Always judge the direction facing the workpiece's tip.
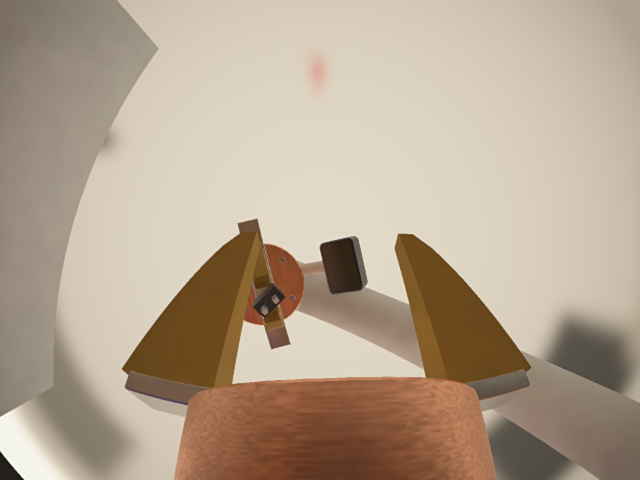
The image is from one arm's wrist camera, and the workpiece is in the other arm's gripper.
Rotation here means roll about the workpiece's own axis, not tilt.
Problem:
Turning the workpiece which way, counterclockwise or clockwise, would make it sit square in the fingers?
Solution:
clockwise
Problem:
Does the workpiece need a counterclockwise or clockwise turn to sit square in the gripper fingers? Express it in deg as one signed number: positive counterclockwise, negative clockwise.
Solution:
-31
